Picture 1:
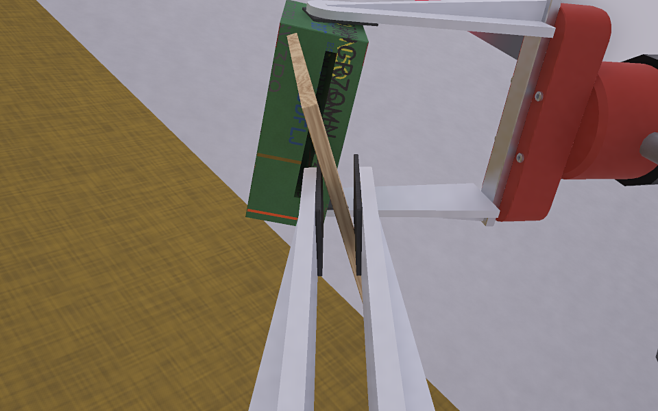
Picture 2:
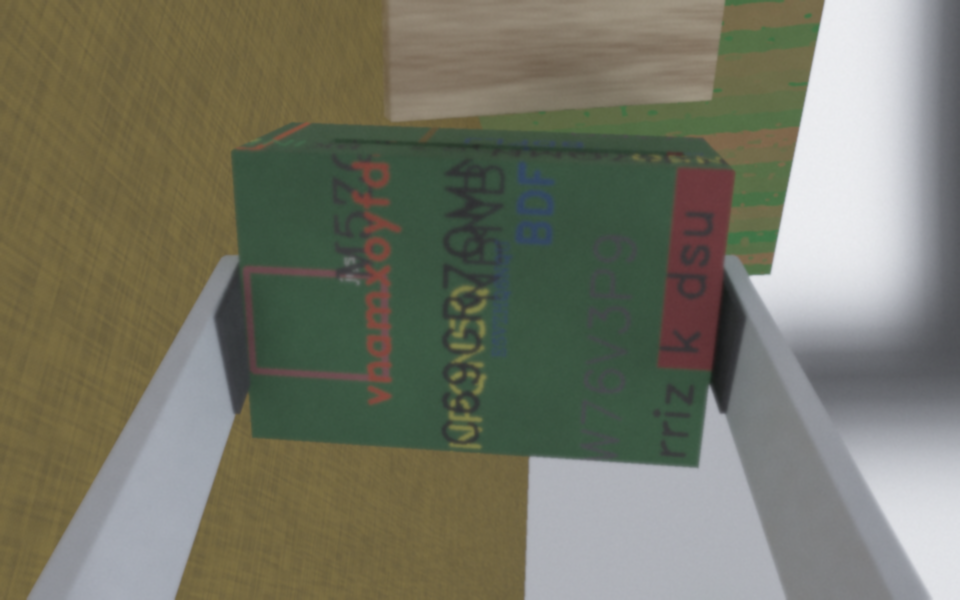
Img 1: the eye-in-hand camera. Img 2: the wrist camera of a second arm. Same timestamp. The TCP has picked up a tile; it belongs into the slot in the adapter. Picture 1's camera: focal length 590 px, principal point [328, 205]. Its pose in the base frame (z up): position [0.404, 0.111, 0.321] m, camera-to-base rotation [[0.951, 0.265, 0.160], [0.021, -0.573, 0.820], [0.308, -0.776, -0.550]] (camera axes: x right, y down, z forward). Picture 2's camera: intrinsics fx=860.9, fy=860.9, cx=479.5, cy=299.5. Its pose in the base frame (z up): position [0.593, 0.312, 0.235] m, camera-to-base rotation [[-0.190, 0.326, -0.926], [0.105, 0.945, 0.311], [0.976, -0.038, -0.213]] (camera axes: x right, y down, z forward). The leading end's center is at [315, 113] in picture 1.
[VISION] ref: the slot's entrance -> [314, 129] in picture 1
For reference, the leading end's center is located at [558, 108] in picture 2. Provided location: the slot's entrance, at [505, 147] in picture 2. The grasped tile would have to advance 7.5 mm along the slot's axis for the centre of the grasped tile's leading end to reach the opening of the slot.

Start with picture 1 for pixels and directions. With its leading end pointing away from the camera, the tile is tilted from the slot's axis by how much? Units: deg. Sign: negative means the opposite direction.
-1
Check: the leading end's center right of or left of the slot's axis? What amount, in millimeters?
Right, 1 mm
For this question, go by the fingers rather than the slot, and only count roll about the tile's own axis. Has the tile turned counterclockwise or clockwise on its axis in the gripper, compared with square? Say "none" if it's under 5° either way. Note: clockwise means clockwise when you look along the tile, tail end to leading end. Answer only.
Counterclockwise
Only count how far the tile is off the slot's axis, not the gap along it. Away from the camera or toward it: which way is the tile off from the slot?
toward
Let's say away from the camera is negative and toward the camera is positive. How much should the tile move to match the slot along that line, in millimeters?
-10 mm
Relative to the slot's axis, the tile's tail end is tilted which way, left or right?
Right
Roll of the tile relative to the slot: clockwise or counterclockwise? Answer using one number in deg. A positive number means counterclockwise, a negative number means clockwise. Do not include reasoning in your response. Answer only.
28
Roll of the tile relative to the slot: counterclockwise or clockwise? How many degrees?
Counterclockwise, 28°
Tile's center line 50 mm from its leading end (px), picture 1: [328, 163]
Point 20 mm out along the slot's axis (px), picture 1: [314, 147]
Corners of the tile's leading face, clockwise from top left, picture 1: [286, 35], [296, 32], [340, 181], [331, 184]
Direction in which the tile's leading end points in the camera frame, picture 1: [-0.11, -0.47, 0.87]
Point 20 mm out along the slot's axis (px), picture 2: [508, 37]
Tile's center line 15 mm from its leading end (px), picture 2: [563, 25]
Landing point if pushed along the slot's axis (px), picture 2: [555, 148]
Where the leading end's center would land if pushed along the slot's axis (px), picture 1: [315, 107]
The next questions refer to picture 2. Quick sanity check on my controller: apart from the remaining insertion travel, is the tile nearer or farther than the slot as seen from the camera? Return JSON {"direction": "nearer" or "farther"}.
{"direction": "farther"}
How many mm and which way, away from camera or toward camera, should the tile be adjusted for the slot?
1 mm toward the camera.
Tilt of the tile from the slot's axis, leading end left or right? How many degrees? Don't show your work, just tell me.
0°
